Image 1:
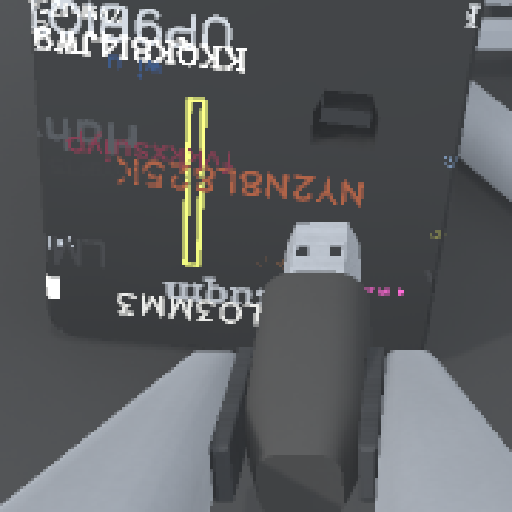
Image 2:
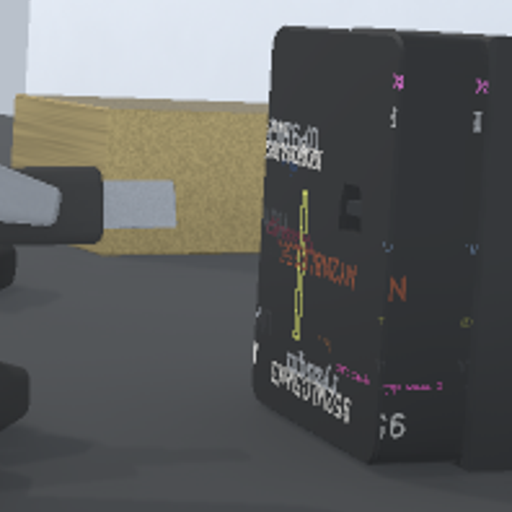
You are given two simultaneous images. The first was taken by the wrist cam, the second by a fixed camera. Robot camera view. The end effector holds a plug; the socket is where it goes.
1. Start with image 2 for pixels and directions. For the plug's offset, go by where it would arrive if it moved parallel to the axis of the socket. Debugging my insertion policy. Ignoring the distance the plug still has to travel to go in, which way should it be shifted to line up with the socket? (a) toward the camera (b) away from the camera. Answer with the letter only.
a
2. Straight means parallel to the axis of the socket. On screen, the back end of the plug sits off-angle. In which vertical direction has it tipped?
Down
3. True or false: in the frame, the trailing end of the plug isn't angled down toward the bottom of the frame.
False
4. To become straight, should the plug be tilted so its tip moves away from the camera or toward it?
It should be tilted so its tip moves away from the camera.
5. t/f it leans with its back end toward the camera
false
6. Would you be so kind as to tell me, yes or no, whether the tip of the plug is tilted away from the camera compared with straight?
No
